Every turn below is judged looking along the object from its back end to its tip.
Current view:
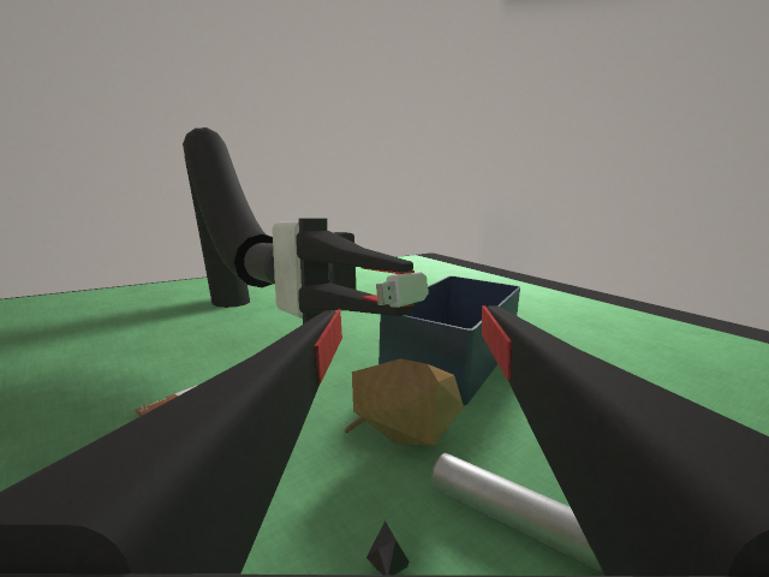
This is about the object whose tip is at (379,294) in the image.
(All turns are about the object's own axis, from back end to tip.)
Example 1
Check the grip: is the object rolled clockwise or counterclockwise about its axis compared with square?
Clockwise
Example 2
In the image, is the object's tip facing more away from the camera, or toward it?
Toward
